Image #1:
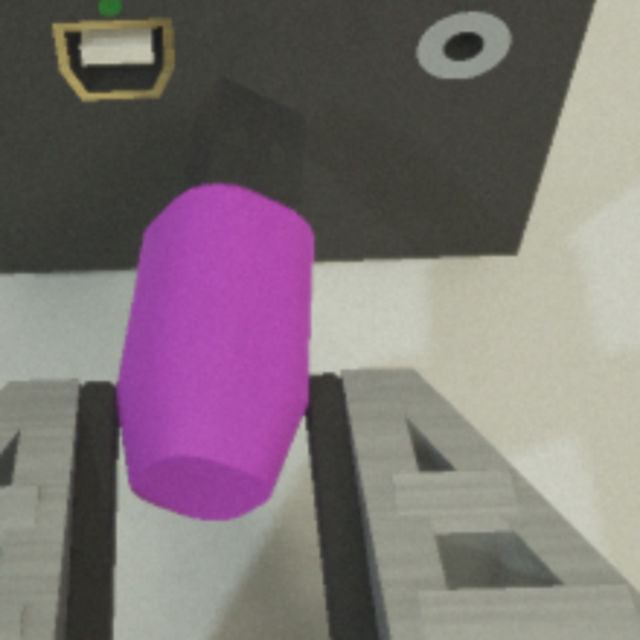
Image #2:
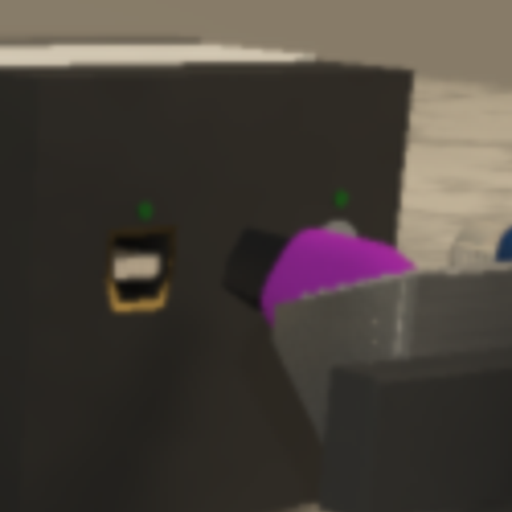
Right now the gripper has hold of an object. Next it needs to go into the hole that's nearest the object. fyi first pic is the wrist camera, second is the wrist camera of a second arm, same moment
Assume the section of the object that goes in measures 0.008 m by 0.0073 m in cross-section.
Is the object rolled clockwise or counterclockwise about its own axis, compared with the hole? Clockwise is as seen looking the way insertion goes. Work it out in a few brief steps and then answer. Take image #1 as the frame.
Across its tip, its midline runs from [200, 98] to [281, 137]
Matched to the hole, that would run from [194, 114] to [288, 121]
So it's rolled about 31° clockwise
Final answer: Clockwise

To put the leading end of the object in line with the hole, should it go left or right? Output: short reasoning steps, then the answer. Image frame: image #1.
Tip at [241, 117], hole at [116, 60]
Gap along the axis ≈ 7.8 mm
Pushed straight in, it lands at [235, 54]
Its miss has a component of 119.4 px right
Scale that way ≈ 11.09 px/mm
Offset = 119.4 / 11.09 = 10.8 mm
Final answer: Left

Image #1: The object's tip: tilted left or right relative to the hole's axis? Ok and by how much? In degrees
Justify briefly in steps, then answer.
Tip at [241, 117]
30 mm back along its center line: [201, 469]
If it were straight, that would be at [270, 470]
The difference has a component of 68.7 px left
At about 15.89 px/mm, that's 68.7 / 15.89 = 4.3 mm
Its tail end leans asin(4.3 / 30) = 8° that way, so its tip points right
Final answer: Right, 8°
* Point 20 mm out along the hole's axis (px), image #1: [109, 244]
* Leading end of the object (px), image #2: [251, 270]
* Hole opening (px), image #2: [140, 268]
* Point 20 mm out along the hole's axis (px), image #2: [249, 293]
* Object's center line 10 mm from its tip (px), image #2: [298, 283]
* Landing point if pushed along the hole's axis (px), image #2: [209, 261]

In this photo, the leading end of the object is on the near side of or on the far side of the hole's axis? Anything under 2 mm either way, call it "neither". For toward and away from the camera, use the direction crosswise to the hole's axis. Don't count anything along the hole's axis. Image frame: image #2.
Far side
